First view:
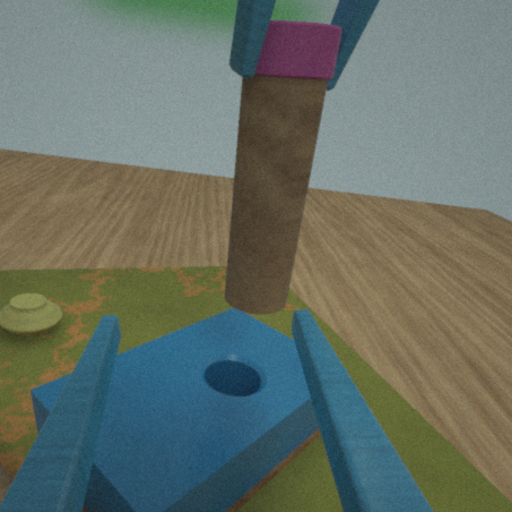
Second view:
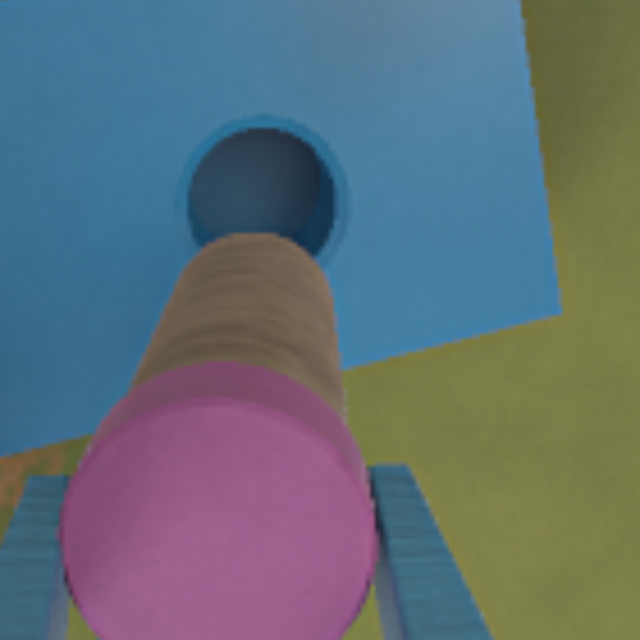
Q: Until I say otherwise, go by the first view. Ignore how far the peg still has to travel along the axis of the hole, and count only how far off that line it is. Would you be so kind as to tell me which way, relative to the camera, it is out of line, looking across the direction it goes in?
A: Toward the camera
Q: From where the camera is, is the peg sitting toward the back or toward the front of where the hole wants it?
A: front
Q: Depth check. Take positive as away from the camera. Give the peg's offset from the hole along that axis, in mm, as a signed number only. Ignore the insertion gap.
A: -7.6
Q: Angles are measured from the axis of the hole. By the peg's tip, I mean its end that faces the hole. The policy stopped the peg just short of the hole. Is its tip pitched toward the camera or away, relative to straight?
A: Its tip is pitched away from the camera.
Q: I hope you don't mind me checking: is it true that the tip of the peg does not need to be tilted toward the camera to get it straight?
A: No
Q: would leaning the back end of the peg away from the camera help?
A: yes
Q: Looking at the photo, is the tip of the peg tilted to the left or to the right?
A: To the right.
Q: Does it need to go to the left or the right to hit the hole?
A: left
